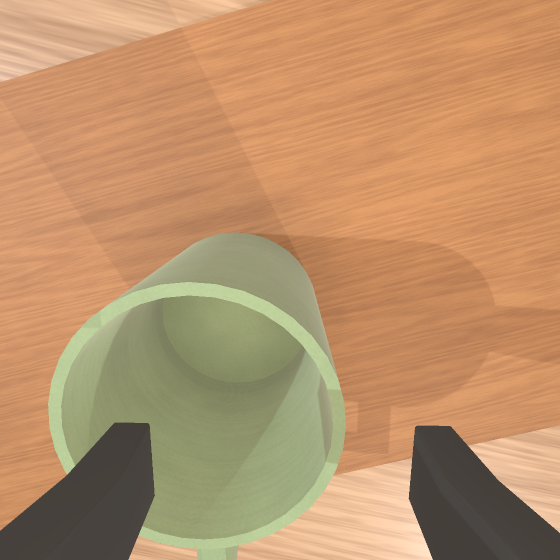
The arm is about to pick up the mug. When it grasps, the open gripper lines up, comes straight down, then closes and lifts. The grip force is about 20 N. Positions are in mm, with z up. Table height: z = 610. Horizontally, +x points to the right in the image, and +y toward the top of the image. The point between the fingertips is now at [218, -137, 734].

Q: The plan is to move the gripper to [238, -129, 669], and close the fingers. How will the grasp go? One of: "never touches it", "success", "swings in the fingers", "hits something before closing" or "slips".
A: success

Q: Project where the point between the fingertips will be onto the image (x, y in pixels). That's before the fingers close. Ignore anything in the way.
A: [335, 328]

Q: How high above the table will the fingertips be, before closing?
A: 59 mm
